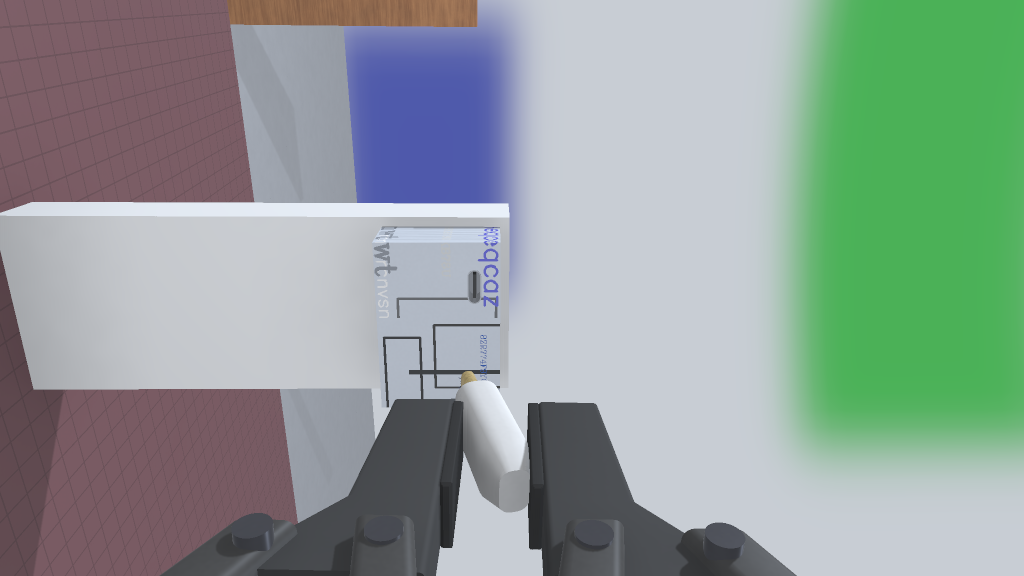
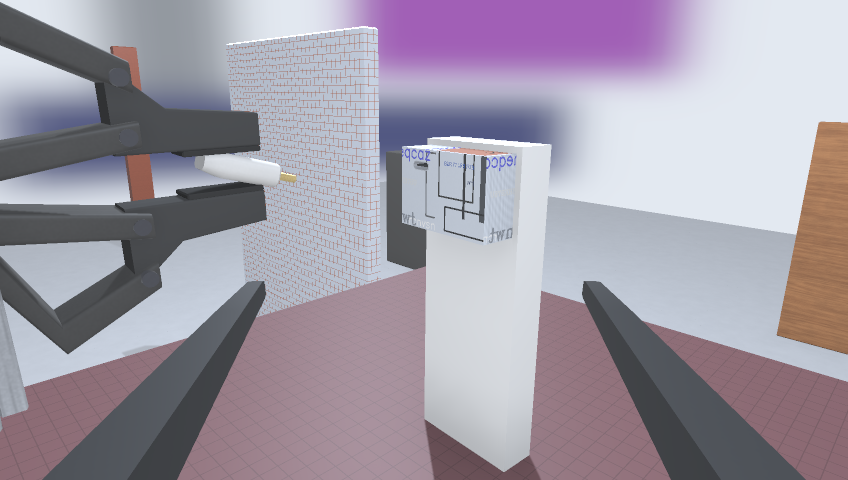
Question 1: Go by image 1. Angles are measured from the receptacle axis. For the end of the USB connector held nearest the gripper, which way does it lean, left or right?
right
